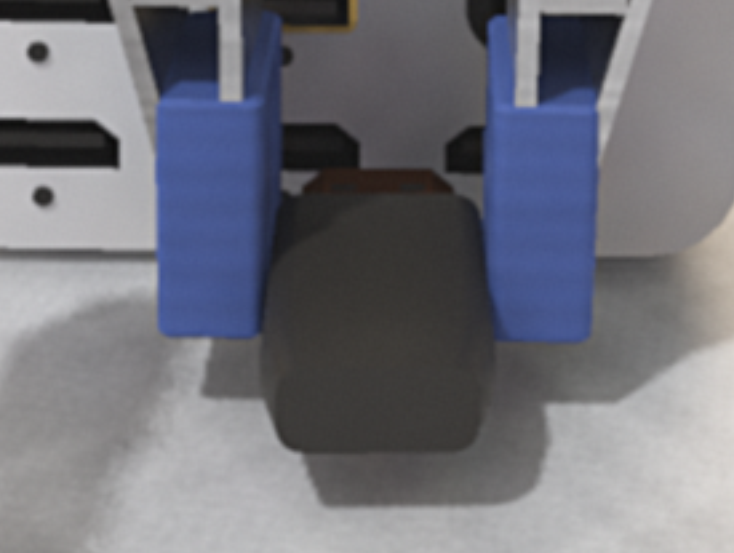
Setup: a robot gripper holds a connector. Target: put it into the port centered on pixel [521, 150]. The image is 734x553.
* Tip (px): (377, 190)
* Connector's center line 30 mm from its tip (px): (378, 359)
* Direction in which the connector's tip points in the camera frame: [-0.06, -0.28, 0.96]
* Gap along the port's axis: 3.7 mm
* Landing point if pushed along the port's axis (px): (379, 172)
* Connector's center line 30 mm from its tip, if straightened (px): (366, 359)
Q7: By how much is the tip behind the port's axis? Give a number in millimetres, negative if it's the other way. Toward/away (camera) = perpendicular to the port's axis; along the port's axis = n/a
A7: 2.0
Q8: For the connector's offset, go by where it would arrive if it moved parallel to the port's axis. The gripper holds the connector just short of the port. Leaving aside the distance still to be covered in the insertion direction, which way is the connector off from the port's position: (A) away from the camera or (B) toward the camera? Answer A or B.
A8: A
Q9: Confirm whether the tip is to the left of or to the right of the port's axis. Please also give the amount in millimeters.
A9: Left, 13.4 mm
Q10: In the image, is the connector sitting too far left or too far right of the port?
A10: Left
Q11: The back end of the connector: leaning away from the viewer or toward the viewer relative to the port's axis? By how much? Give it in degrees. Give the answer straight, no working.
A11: 0 deg
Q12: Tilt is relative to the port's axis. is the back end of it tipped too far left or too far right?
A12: right
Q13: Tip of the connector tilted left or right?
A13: Left
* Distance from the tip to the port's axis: 13.5 mm
